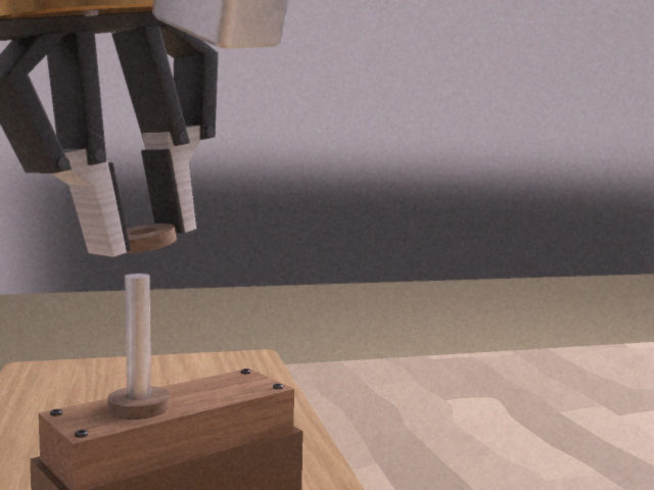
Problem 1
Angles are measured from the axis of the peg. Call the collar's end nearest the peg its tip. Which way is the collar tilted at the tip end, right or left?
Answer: Right
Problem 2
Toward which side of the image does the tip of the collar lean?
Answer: Right
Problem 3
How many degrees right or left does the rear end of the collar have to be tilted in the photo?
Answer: 10° right.
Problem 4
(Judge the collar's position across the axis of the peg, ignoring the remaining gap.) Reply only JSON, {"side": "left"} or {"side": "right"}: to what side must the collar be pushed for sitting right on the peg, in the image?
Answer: {"side": "left"}
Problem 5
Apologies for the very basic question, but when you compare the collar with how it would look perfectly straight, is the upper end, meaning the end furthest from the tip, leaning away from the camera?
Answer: No
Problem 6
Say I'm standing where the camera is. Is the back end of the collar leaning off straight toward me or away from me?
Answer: Toward
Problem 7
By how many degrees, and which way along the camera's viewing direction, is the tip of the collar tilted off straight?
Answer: 5° away from the camera
